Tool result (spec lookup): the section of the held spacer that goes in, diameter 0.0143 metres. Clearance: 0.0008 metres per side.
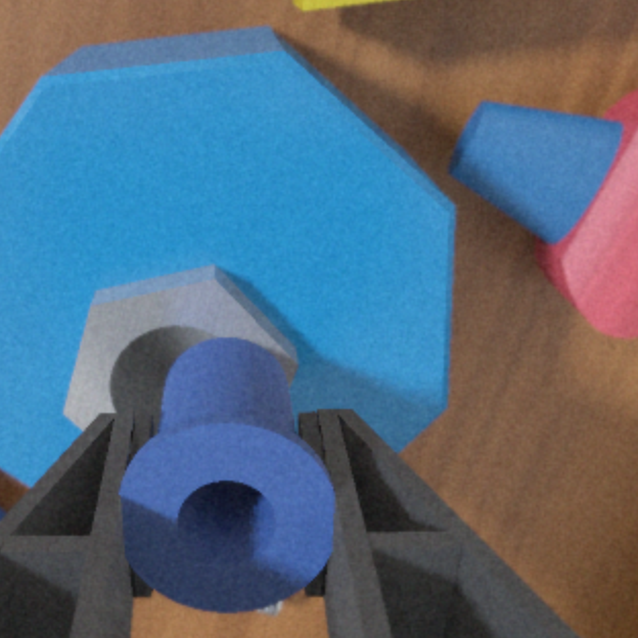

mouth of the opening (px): (178, 389)
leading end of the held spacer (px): (226, 395)
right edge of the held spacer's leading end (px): (288, 397)
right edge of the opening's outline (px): (247, 391)
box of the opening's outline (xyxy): [110, 325, 247, 449]
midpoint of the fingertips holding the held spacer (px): (226, 458)
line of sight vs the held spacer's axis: 24°
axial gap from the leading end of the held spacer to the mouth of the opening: 1 mm
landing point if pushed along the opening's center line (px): (226, 393)

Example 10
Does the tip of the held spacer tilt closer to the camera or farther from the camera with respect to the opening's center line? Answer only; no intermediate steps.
farther

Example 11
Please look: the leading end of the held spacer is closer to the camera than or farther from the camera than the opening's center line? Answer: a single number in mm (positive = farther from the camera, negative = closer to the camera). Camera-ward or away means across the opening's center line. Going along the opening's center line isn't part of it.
0
